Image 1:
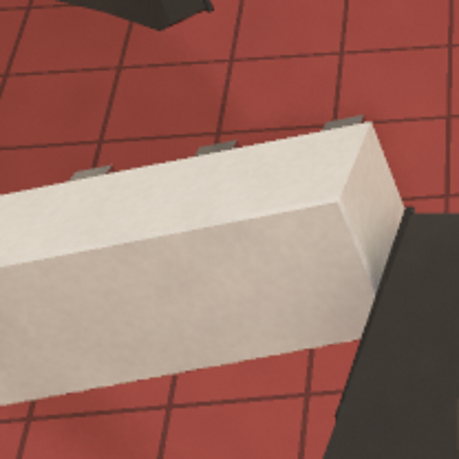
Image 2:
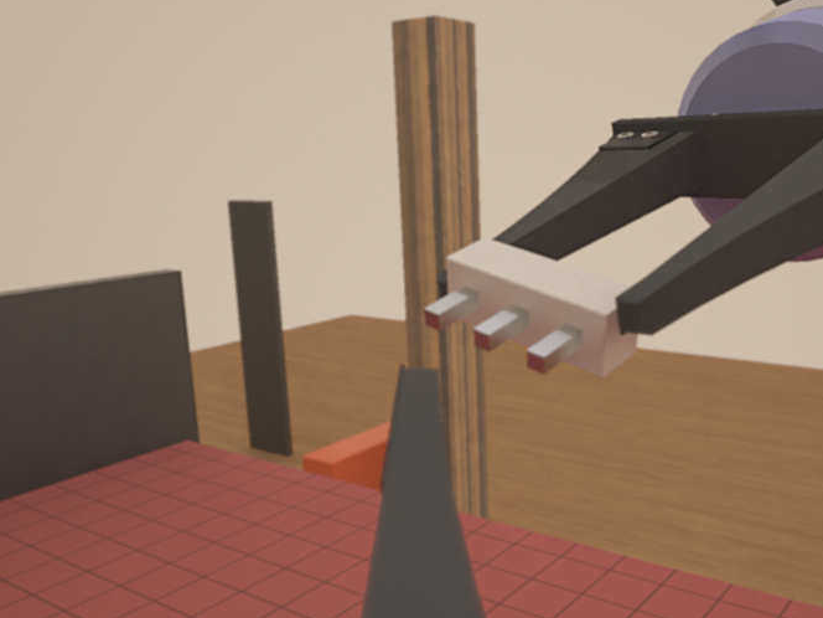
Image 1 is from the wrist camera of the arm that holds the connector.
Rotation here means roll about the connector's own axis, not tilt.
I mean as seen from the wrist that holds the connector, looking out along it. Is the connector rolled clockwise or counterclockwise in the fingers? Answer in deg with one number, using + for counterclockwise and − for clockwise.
13
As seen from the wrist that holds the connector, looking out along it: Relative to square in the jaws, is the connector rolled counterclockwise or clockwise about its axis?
counterclockwise
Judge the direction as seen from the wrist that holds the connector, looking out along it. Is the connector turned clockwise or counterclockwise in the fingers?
counterclockwise
